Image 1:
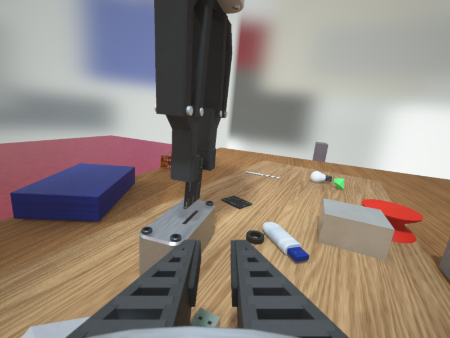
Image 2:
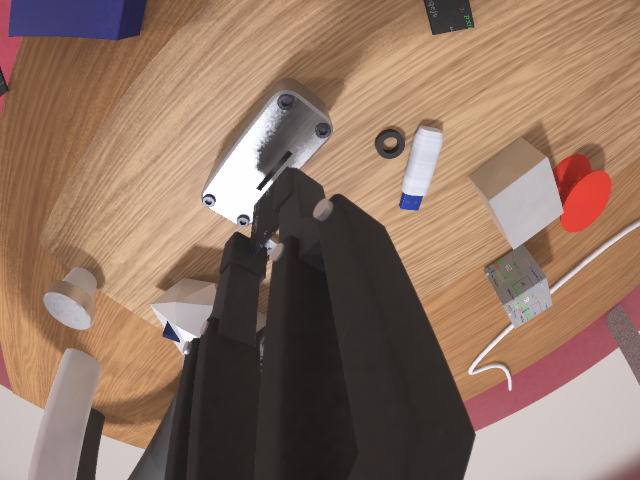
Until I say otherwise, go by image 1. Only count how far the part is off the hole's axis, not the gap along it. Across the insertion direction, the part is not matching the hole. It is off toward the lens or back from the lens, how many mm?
Toward the lens, 2 mm.
